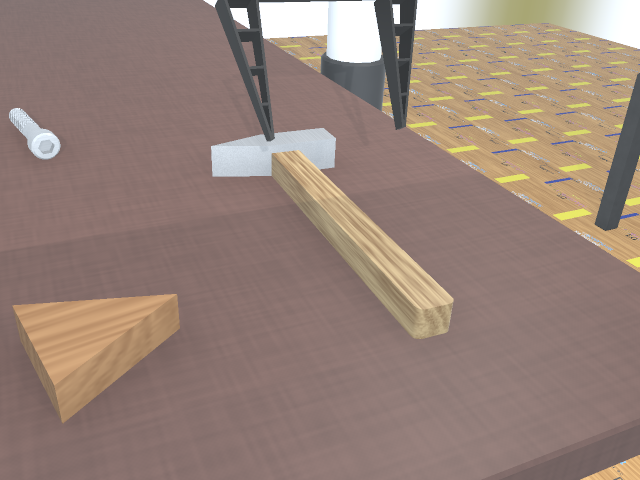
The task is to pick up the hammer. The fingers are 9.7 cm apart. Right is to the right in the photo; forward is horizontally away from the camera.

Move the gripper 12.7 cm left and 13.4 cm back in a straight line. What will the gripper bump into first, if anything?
Nothing
